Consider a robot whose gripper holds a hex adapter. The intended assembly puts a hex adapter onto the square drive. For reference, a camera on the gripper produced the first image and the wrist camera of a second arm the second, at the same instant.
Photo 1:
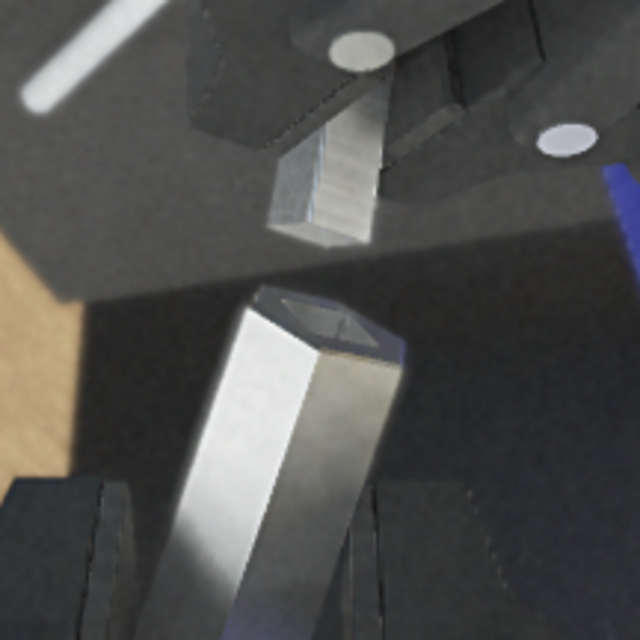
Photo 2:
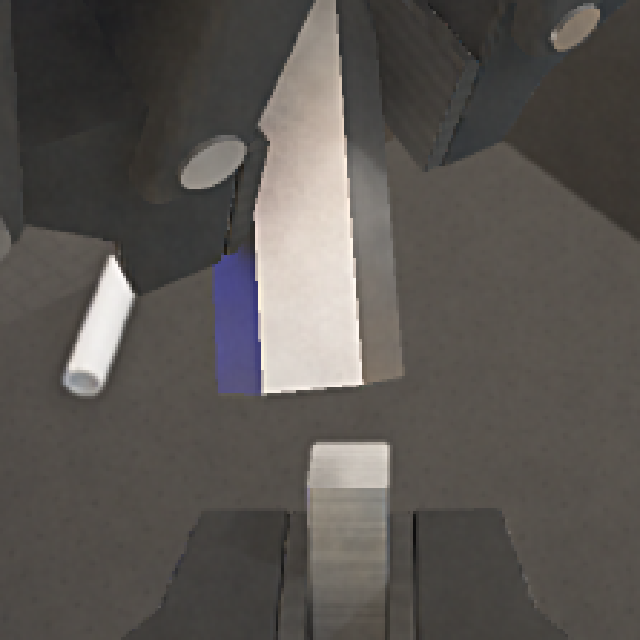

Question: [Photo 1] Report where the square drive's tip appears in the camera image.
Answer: (317, 235)

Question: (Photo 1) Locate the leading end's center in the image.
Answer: (329, 322)

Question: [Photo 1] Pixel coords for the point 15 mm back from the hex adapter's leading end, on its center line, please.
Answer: (268, 499)

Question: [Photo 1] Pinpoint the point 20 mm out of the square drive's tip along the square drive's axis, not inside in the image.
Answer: (271, 502)

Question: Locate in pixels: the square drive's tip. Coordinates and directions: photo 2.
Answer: (349, 465)

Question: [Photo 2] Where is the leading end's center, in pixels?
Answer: (311, 388)

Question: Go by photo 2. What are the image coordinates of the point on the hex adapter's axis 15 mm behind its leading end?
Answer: (300, 200)

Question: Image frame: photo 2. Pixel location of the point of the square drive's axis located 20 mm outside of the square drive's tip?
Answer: (347, 227)

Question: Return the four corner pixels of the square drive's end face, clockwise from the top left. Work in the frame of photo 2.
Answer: (312, 443), (389, 443), (388, 488), (306, 488)

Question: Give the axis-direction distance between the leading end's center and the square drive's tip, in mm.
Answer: 6.3 mm

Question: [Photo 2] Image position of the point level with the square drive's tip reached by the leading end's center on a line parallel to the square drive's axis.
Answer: (312, 461)

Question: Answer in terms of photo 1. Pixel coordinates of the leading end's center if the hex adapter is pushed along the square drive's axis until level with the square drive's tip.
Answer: (342, 244)

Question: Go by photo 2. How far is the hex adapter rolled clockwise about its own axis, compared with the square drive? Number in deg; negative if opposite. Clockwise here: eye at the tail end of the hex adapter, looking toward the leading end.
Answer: -6

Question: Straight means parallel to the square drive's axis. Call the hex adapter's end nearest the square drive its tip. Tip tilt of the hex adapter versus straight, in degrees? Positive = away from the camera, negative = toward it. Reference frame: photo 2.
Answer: -25°

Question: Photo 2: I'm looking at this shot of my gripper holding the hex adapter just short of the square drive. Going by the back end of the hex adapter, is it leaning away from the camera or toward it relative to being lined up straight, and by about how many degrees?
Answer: Away from the camera, 25°

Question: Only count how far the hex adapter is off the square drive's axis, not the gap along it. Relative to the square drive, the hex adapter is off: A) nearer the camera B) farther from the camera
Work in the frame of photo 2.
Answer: B

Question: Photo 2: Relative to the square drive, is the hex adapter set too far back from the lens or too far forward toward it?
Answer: Too far back from the lens, 0.7 mm.

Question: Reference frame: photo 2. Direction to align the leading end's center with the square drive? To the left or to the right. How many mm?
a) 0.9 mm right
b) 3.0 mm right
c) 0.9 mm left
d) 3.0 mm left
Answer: b

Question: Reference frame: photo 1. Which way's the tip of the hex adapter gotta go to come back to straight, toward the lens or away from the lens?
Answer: Away

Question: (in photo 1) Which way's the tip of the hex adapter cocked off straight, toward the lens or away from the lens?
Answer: Toward
